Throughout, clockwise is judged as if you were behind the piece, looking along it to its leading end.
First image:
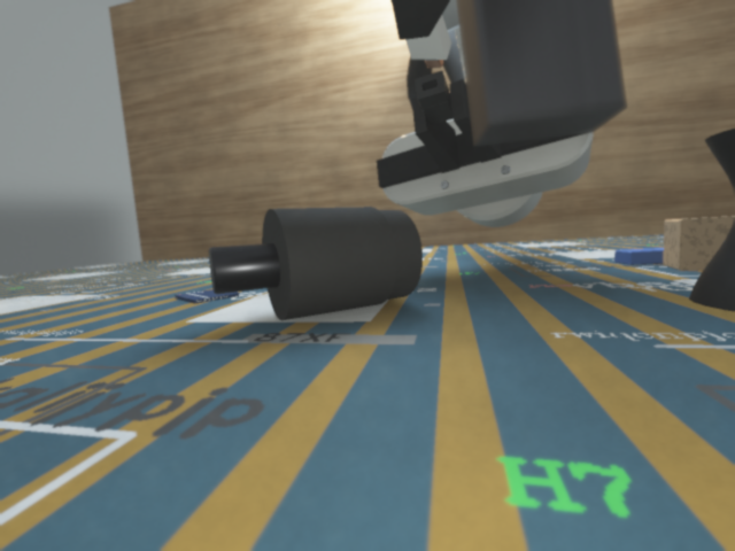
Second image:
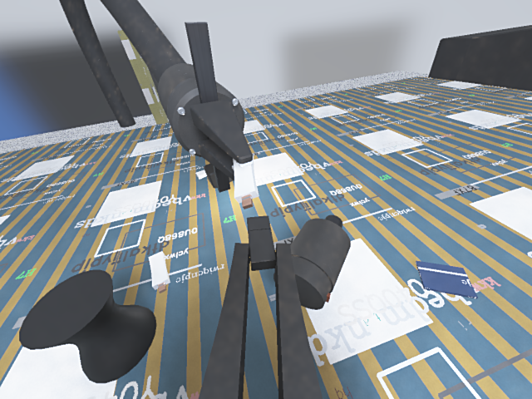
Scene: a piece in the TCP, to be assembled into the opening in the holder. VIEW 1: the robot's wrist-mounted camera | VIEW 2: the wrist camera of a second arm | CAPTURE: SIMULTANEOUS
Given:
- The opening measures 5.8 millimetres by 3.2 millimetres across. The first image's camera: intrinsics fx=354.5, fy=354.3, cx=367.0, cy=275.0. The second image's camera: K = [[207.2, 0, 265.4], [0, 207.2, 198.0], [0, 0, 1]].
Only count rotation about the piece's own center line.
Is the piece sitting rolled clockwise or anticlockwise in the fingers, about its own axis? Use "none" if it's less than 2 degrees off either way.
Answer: clockwise
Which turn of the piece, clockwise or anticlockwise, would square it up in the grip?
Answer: anticlockwise
